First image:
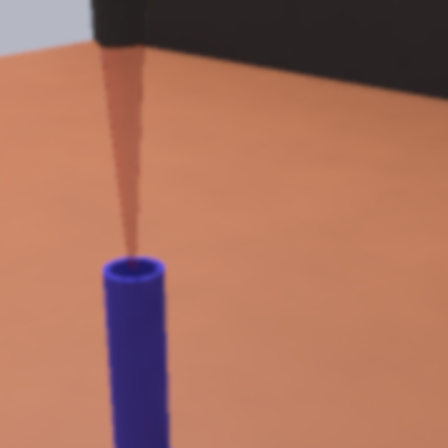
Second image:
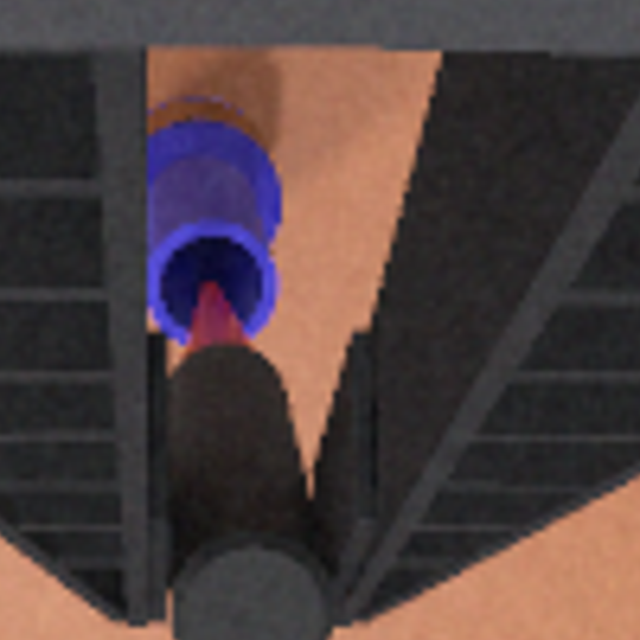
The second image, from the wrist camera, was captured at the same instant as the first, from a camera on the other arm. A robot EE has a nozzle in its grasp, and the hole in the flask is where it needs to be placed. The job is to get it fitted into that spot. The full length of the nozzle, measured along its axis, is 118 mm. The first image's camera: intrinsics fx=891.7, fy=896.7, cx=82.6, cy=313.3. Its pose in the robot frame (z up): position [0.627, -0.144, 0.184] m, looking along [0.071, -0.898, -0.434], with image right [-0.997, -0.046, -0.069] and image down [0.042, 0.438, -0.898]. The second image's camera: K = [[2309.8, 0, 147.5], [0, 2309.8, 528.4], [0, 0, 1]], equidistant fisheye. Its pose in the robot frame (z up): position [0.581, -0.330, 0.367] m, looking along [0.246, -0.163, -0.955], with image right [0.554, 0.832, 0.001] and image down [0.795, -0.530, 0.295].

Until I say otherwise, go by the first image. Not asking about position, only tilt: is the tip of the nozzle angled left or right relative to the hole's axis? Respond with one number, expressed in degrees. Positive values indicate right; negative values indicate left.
0
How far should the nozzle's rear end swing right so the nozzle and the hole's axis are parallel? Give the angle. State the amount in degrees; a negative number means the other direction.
0
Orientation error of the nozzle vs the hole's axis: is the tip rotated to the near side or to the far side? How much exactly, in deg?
0°
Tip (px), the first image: [132, 267]
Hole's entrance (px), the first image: [133, 268]
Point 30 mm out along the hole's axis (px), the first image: [127, 152]
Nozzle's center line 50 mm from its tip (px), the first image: [122, 66]
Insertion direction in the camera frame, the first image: [0.07, 0.90, 0.43]
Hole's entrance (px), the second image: [211, 286]
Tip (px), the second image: [210, 289]
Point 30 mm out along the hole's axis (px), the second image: [219, 340]
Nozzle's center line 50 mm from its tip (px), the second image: [223, 388]
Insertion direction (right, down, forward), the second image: [0.00, -0.30, 0.96]
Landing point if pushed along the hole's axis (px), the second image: [210, 289]
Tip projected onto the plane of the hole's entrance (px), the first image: [132, 267]
